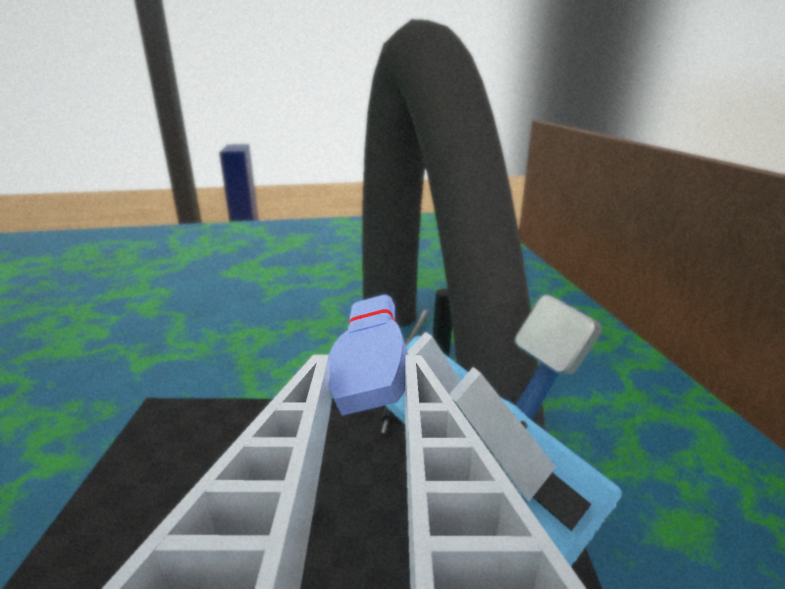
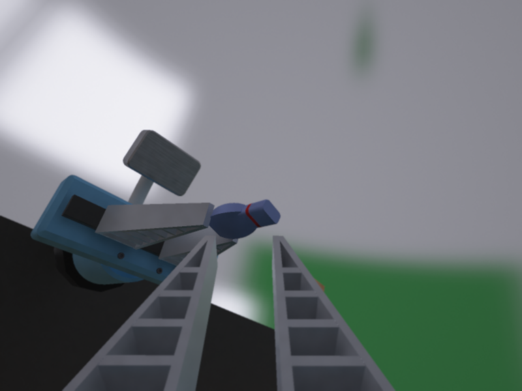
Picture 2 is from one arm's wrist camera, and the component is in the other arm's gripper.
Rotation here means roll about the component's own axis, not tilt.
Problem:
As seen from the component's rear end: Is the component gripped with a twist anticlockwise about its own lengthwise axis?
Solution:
Yes
